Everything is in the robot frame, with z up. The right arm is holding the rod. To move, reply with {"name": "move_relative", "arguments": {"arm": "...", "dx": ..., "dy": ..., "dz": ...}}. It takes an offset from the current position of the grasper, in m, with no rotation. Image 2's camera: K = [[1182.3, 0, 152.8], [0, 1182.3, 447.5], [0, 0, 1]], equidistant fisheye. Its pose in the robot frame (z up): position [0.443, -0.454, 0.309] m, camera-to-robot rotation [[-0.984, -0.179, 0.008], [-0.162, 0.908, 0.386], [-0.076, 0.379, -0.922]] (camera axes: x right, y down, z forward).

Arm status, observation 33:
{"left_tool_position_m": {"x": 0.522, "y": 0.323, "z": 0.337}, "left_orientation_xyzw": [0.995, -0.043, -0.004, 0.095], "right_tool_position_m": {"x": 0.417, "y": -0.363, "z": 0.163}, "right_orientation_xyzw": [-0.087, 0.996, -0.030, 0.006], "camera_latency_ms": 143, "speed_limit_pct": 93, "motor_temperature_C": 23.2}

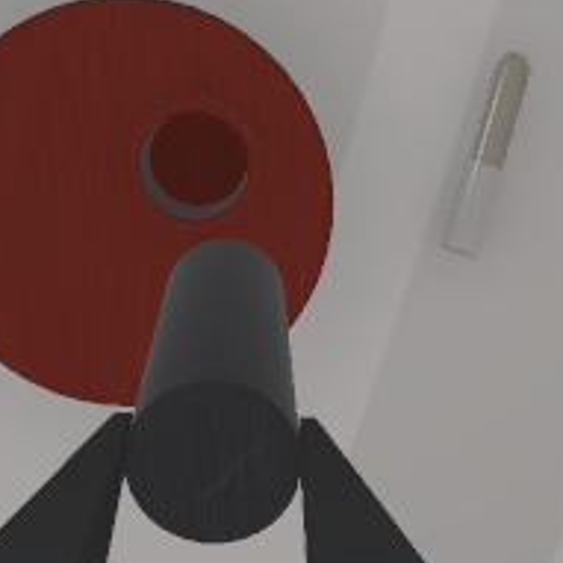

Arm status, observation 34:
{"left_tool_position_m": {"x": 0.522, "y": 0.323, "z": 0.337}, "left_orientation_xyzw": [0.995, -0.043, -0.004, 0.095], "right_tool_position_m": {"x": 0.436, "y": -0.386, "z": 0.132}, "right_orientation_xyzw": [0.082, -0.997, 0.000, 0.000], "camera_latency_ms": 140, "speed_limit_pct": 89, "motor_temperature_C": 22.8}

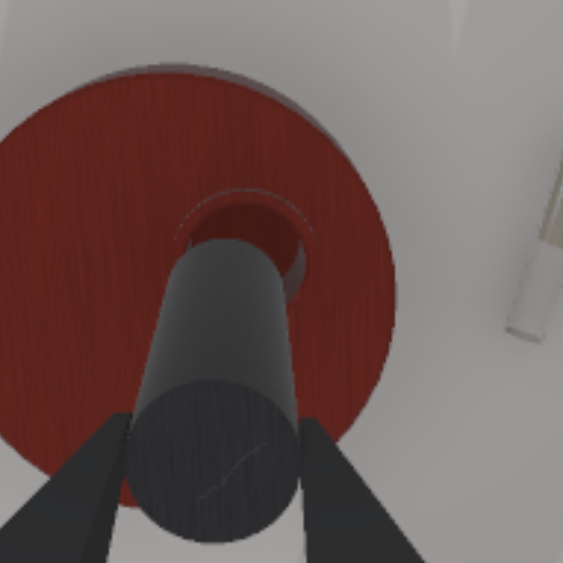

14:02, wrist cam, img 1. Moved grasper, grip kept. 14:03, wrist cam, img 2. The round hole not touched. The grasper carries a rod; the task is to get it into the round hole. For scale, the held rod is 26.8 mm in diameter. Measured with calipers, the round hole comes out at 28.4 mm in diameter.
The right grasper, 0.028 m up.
{"name": "move_relative", "arguments": {"arm": "right", "dx": 0.000, "dy": 0.000, "dz": 0.028}}
